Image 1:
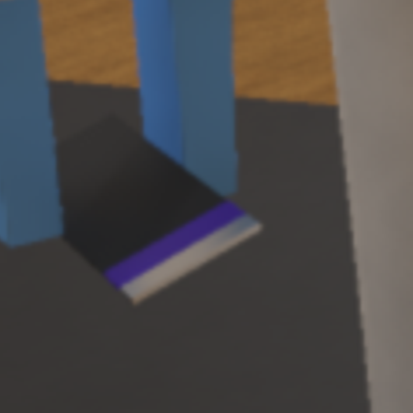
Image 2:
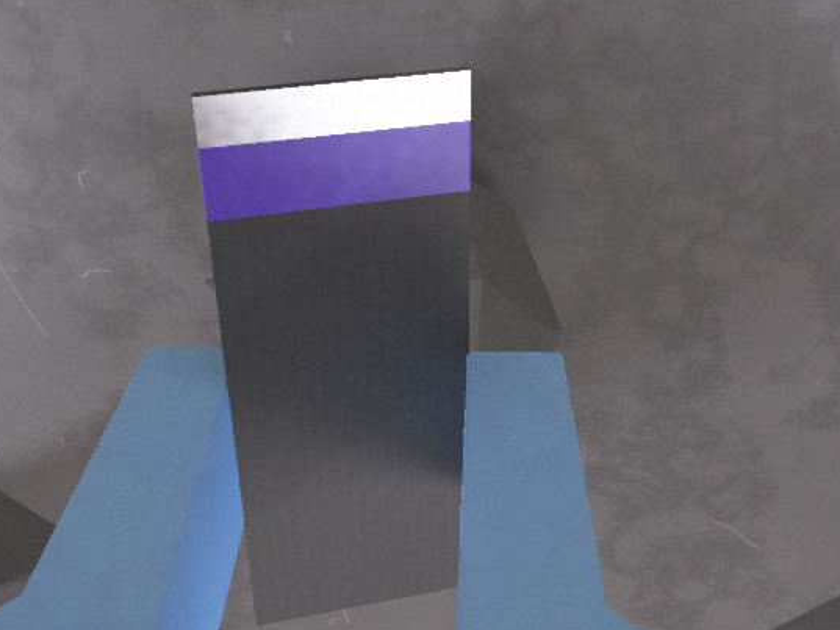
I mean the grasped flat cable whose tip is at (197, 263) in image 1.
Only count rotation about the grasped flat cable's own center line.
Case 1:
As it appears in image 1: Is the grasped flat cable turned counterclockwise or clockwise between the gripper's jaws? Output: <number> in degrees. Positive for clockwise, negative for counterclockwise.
-18
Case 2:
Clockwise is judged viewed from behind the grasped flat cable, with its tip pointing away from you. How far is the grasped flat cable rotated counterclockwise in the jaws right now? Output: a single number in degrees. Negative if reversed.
-18
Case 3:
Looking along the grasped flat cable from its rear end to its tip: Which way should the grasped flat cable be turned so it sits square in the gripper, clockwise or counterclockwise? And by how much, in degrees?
Counterclockwise, 18°
